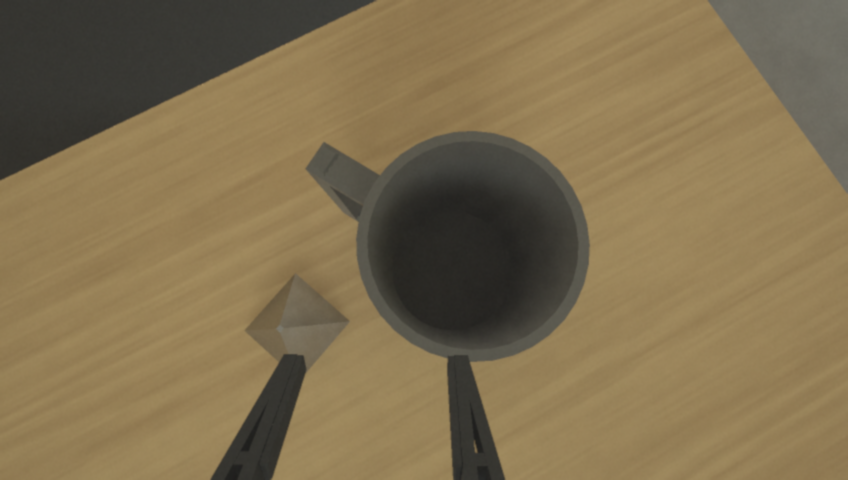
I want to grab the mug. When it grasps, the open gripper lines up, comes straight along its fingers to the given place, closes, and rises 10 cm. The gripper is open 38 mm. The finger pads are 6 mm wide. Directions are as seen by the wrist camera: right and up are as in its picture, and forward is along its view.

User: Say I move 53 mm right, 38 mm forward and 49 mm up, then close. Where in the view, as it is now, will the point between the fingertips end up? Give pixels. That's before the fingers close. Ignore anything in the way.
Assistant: [536, 196]

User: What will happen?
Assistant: It's held firmly, and lifts cleanly.

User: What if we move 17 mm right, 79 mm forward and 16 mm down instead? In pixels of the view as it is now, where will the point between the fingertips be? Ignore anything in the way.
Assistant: [433, 346]

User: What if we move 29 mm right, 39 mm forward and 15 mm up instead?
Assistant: [468, 288]
